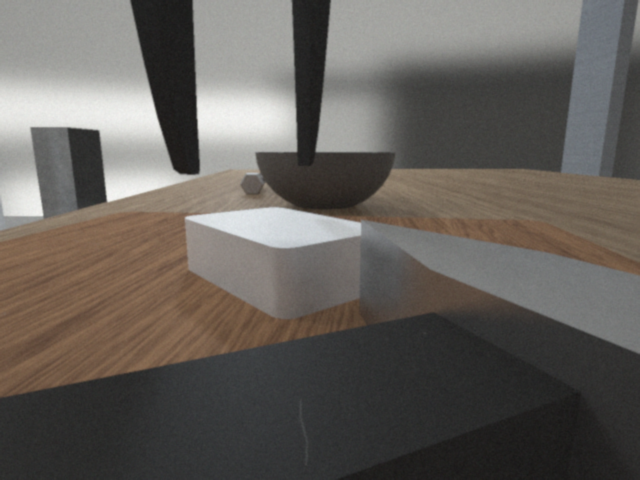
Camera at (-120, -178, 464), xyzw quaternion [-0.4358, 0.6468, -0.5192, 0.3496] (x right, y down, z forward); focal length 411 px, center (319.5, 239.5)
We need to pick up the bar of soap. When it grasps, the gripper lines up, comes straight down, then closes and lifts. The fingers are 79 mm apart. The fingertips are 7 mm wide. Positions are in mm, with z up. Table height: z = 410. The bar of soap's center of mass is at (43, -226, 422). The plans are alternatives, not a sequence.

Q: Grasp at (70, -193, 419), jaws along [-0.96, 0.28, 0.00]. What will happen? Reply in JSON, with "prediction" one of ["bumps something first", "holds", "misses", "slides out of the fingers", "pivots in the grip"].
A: {"prediction": "slides out of the fingers"}

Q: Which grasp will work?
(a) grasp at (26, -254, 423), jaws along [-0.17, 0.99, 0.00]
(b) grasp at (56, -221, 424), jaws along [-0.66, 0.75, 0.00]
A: (b)

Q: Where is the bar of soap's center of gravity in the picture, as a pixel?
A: (279, 250)

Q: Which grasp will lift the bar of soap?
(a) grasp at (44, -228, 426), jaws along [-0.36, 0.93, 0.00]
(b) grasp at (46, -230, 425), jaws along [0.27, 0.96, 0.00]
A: (a)

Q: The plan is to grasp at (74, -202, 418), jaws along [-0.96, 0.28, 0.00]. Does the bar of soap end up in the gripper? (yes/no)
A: no

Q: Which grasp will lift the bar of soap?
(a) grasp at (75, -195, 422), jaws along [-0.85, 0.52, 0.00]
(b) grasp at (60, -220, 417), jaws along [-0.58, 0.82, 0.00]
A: (b)

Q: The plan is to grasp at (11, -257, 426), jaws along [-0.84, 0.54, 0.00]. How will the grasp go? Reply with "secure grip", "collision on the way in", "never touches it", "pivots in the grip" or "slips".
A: collision on the way in
